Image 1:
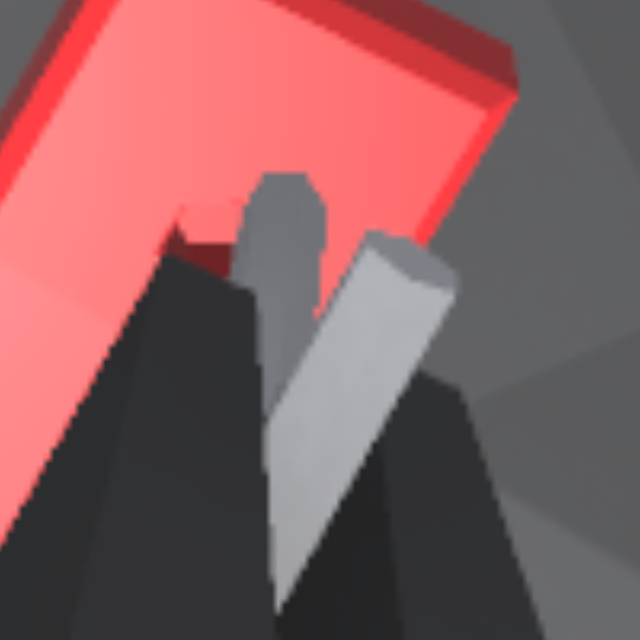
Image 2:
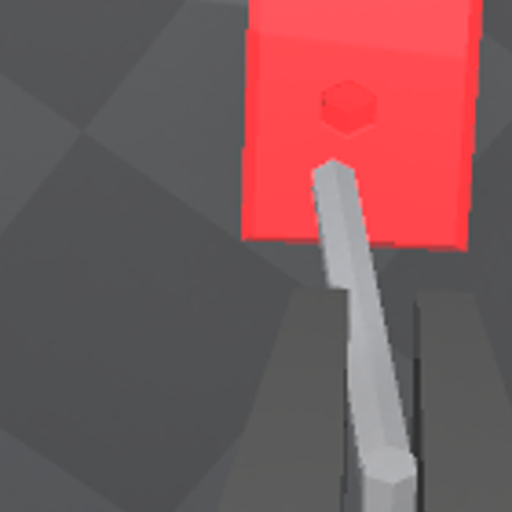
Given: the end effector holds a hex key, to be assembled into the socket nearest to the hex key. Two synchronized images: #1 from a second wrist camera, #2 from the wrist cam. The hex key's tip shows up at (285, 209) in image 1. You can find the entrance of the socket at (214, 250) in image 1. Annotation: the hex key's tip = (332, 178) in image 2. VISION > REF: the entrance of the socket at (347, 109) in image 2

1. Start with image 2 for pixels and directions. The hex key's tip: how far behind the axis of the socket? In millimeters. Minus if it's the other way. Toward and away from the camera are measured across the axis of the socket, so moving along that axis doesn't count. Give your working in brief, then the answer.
Image 2: tip at (332, 178), socket at (347, 109)
Image 1: tip at (285, 209), socket at (214, 250)
Let g be the gap along the axis, d the offset away from image 2's camera, and s the offset to the right in image 2
s ≈ -0.8 mm
In image 2 it looks 4.7 mm out along the axis: 0.4 g + 0.92 d + 0.01 s = 4.7
In image 1 it looks -1.5 mm out along the axis: 0.47 g - 0.78 d - 0.42 s = -1.5
Solving: g = 2.7 mm, d = 4.0 mm
=> 4.0
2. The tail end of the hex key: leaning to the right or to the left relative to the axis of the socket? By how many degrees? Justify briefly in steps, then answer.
Tip at (332, 178)
30 mm back along its center line: (383, 460)
If it were straight, that would be at (319, 418)
The difference has a component of 66.4 px to the right
At about 18.16 px/mm, that's 66.4 / 18.16 = 3.7 mm
Its tail end leans asin(3.7 / 30) = 7° that way, so its tip points to the left
=> 7° right
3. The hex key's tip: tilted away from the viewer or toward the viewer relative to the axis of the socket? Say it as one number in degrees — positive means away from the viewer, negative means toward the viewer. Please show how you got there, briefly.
If it were straight, the hex key would be seen about 26° from end-on
It's seen about 31° from end-on
Its tail end leans 31 - 26 = 5° away from the viewer, so its tip points toward the viewer
=> -5
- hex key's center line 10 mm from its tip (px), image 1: (270, 307)
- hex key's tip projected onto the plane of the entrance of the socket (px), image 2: (333, 161)
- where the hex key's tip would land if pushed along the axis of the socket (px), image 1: (284, 175)
